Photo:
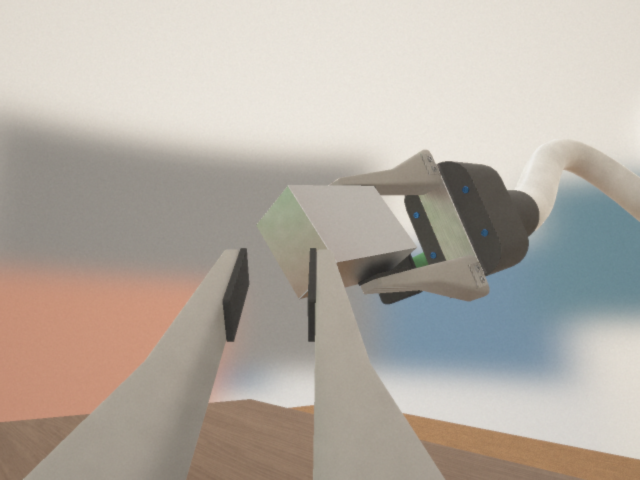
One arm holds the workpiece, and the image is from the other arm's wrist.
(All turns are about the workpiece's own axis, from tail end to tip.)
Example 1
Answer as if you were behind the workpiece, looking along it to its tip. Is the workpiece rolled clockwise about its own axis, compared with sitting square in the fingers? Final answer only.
Yes
